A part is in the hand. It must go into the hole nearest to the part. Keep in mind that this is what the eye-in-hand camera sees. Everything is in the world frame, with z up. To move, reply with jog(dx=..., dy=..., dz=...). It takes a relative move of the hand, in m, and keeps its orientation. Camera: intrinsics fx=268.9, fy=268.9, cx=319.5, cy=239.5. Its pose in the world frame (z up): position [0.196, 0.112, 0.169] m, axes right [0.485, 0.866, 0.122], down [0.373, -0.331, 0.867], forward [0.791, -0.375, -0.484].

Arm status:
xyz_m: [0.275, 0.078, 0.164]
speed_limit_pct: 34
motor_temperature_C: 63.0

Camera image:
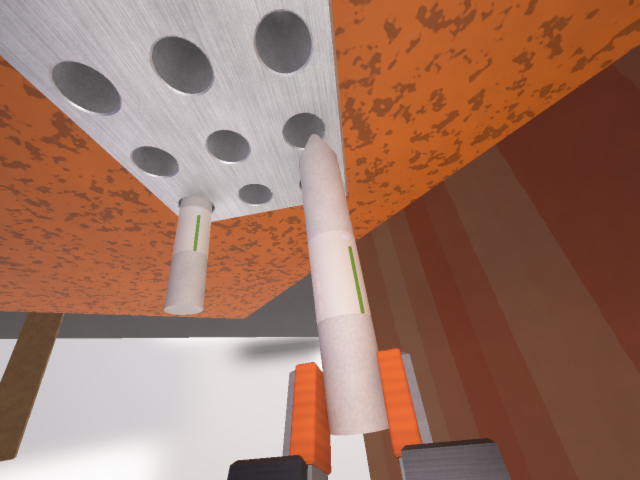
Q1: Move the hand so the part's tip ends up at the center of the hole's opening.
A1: jog(dx=-0.004, dy=-0.003, dz=-0.001)

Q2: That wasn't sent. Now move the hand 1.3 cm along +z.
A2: jog(dx=0.000, dy=0.000, dz=0.013)
